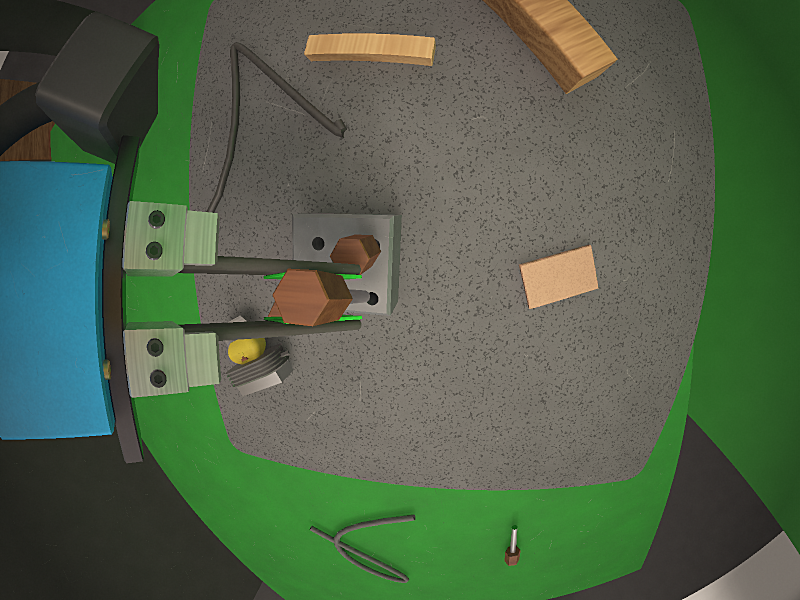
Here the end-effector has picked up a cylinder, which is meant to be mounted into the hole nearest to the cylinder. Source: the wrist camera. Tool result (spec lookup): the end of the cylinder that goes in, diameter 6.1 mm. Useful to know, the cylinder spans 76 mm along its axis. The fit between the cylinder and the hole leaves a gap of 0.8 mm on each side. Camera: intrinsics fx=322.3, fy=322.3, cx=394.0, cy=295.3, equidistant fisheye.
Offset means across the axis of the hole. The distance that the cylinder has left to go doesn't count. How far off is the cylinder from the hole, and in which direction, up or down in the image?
7 mm up

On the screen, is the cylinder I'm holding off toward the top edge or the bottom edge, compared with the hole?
top

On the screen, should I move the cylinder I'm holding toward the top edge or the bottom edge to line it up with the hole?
bottom

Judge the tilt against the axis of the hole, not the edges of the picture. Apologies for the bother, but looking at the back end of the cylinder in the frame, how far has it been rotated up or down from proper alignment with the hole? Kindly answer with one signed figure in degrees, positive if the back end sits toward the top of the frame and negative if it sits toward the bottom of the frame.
+15°
